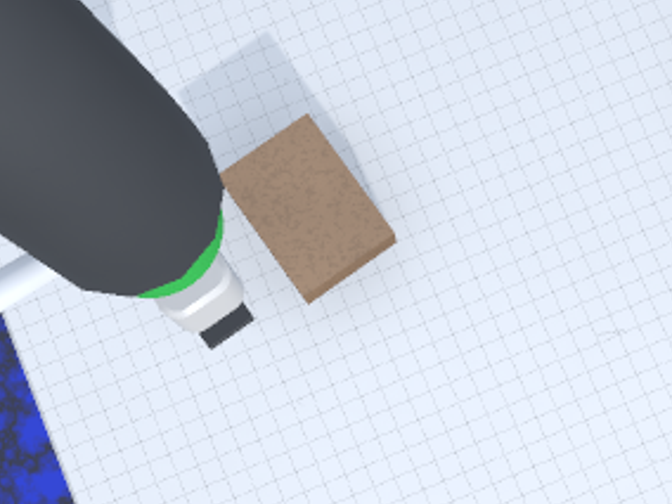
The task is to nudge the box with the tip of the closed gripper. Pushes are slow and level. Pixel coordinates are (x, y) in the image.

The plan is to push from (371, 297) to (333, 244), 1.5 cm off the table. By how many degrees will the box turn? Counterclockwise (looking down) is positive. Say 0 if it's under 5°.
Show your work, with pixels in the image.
In the image, it goes mostly up.
The center of mass is at (307, 209).
The push's line passes through the center of mass.
Pushing up, through the center of mass, slides it with almost no turn.
Answer: 0
